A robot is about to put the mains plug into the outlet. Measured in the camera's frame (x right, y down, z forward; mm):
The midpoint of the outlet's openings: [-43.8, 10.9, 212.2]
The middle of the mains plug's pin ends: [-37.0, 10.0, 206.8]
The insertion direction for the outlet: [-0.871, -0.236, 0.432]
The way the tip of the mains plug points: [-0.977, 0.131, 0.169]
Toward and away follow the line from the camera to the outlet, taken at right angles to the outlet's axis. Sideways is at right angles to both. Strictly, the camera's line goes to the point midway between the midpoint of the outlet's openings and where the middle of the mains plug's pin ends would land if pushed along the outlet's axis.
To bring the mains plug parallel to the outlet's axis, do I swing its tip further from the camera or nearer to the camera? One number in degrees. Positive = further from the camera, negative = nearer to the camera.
12.2
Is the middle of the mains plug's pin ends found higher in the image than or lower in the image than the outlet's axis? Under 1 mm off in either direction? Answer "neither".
higher
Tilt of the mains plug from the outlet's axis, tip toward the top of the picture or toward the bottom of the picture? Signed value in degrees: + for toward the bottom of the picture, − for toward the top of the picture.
24.0
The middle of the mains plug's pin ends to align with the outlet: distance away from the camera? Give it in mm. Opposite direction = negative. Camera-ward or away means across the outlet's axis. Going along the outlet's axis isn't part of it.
2.4
